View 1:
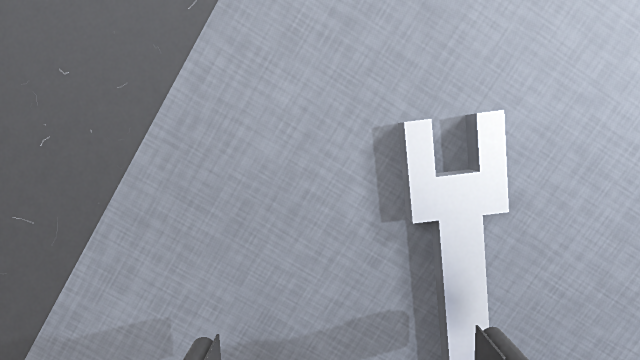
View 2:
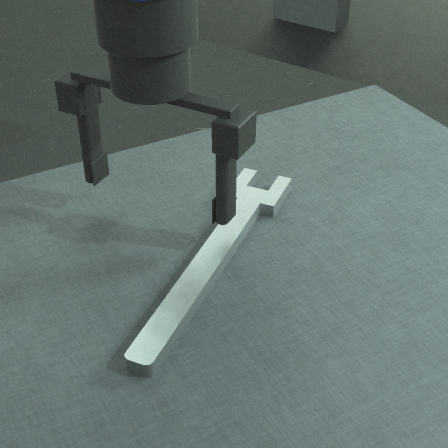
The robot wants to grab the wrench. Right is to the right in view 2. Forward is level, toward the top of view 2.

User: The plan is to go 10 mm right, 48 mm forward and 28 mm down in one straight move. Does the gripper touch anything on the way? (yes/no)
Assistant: yes
